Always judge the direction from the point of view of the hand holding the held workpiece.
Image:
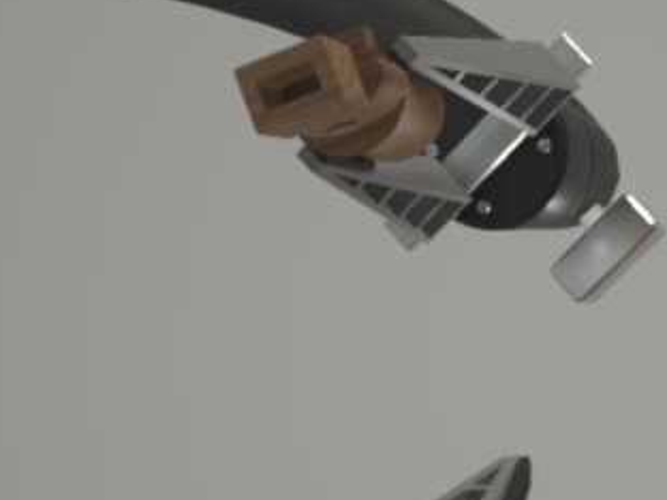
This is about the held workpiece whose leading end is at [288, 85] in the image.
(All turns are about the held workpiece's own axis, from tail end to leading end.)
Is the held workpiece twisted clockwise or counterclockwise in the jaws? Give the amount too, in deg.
26° counterclockwise
